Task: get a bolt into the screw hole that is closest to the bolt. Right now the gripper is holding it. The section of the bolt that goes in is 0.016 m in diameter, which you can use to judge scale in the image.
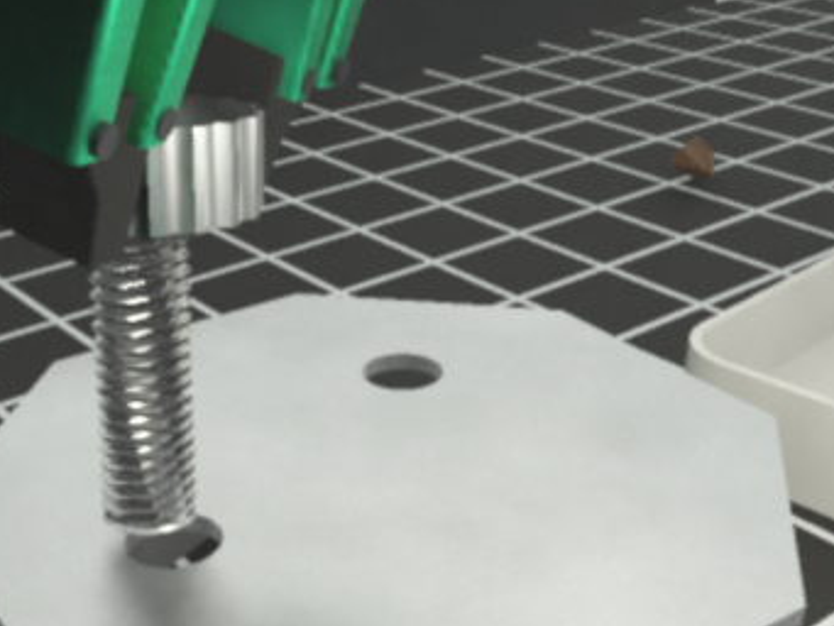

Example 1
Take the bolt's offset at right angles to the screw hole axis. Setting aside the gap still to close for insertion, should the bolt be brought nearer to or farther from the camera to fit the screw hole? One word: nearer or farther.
nearer
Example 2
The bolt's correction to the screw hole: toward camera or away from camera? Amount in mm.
Toward camera, 1.9 mm.
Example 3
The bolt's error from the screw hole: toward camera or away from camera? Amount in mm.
Away from camera, 1.9 mm.
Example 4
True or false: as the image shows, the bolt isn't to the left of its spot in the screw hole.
False
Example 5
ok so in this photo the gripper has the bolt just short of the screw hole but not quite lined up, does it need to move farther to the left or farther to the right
farther to the right
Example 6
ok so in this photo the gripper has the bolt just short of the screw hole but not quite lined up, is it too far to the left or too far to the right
too far to the left
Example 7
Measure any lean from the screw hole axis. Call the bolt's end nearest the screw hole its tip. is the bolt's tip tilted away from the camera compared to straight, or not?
no
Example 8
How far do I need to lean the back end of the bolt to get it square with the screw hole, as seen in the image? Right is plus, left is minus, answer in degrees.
-4°
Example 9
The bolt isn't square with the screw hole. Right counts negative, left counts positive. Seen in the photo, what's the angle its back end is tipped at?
-4°
